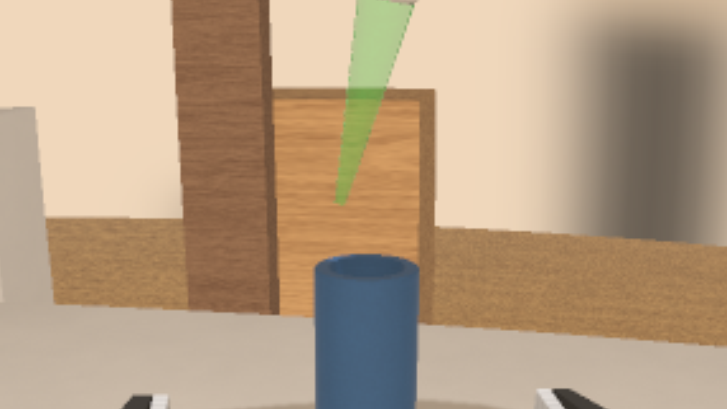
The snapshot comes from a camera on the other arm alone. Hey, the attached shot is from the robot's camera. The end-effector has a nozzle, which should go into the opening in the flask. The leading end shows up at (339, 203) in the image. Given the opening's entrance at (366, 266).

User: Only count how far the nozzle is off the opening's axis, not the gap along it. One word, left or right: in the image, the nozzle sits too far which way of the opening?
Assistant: left
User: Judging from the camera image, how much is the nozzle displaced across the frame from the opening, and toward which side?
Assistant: 5.1 mm toward the left
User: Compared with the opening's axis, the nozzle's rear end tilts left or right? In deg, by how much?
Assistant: right, 13°
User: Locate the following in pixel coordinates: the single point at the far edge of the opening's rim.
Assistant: (366, 256)
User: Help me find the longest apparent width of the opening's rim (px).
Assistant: 78 px
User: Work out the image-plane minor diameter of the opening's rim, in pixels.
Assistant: 20 px
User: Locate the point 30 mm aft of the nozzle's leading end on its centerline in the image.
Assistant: (373, 54)
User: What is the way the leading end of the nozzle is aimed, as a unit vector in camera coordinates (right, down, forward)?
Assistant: [-0.17, 0.84, 0.52]
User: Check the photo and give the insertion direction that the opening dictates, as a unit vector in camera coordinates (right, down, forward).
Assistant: [0.04, 0.92, 0.38]
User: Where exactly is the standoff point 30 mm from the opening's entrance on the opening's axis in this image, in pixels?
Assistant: (365, 111)
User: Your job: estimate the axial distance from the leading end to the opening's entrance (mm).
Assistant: 11.8 mm
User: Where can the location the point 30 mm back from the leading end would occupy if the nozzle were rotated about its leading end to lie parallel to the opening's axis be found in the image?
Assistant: (336, 48)
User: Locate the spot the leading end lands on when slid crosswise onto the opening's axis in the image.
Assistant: (366, 207)
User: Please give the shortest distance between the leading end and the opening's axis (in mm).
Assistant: 6.3 mm
